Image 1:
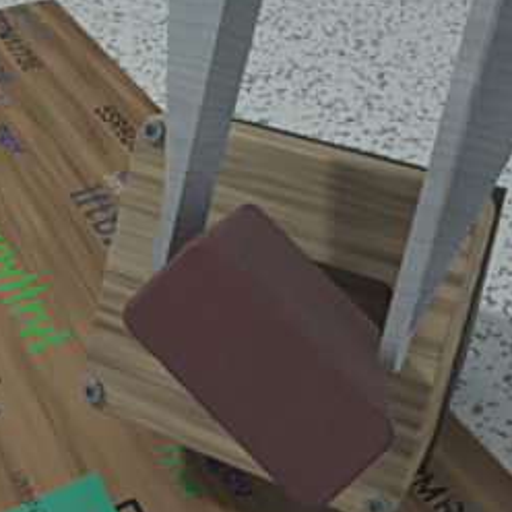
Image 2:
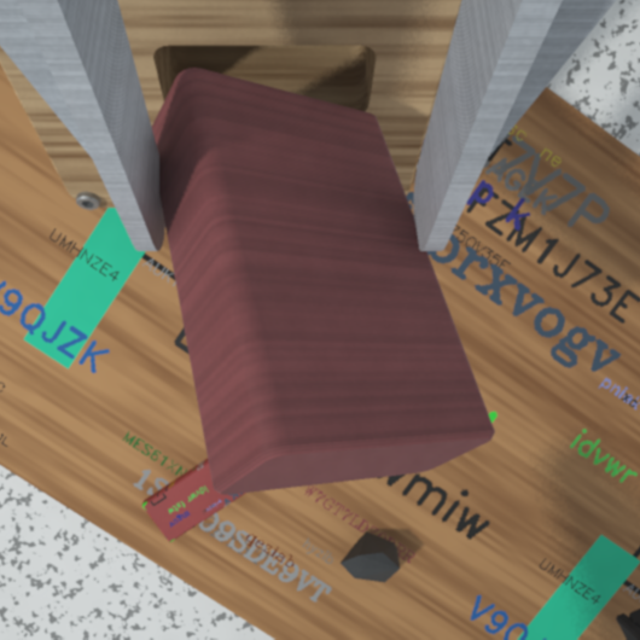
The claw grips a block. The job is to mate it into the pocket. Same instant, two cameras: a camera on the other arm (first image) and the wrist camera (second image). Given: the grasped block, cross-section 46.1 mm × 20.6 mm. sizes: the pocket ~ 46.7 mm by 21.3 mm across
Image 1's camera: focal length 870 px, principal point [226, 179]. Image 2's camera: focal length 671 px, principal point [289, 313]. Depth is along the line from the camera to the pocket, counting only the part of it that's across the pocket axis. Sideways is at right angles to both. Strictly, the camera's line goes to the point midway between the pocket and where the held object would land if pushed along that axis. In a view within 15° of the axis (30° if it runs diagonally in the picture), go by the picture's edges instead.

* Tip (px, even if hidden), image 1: [287, 294]
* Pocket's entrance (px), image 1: [298, 297]
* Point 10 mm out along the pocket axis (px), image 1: [287, 303]
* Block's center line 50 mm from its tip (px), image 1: [268, 342]
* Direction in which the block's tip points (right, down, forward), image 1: [0.14, -0.05, 0.99]
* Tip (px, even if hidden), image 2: [266, 125]
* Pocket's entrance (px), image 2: [265, 83]
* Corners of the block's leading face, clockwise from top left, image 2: [185, 65], [375, 115], [329, 170], [149, 135]
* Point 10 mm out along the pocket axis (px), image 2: [265, 119]
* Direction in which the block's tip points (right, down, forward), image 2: [-0.23, -0.88, 0.43]
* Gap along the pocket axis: 14 mm
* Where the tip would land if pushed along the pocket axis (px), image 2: [267, 72]
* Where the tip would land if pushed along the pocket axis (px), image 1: [303, 286]
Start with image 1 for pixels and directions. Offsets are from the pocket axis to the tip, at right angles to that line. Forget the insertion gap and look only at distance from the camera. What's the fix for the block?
Move it away from the camera.
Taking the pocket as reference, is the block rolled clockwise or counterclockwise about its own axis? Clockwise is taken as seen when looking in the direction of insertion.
Clockwise
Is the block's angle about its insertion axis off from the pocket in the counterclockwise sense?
No.
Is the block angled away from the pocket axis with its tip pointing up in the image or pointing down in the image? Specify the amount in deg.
Up, 8°
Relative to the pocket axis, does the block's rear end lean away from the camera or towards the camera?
Towards
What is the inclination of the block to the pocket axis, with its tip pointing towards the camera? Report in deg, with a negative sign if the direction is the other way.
-11
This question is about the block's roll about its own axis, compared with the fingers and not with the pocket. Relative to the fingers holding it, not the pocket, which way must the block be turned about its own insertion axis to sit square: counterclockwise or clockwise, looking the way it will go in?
Counterclockwise
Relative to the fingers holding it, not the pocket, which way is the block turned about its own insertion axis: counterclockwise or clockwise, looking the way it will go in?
Clockwise
